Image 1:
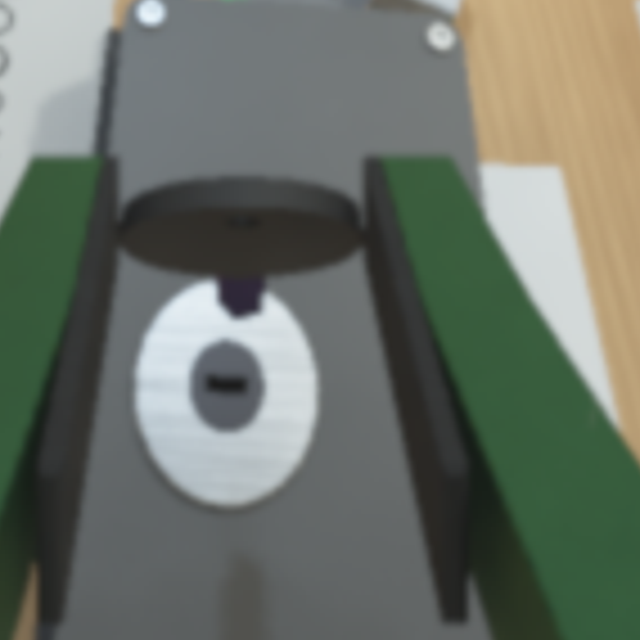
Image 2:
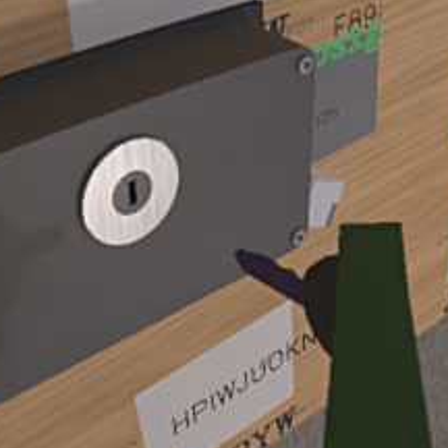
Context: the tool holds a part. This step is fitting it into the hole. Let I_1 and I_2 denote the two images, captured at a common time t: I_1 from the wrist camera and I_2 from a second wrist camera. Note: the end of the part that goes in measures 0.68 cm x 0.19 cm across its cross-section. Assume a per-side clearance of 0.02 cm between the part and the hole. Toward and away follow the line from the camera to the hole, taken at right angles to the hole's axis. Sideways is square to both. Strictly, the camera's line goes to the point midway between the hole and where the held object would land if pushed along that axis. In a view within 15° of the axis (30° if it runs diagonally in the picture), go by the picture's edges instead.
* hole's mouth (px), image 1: (227, 384)
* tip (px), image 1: (237, 310)
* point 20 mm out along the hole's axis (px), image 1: (240, 356)
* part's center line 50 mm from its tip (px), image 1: (242, 192)
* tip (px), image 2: (238, 253)
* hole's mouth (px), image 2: (132, 192)
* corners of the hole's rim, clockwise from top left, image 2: (127, 182), (135, 179), (137, 203), (129, 206)
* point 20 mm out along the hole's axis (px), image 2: (178, 225)
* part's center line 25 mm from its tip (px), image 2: (313, 297)
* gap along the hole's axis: 41.5 mm
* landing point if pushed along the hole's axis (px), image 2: (134, 182)
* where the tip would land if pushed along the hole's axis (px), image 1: (210, 376)
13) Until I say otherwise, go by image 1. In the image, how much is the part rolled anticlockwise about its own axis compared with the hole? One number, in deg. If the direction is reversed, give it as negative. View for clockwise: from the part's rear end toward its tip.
2
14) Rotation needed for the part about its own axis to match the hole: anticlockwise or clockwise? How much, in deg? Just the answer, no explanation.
clockwise, 2 degrees
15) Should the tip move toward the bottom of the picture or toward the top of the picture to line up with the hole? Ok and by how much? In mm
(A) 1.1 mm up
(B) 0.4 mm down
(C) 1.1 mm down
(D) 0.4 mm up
C
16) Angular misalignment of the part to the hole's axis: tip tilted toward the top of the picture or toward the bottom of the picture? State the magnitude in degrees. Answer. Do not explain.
up, 1 degree
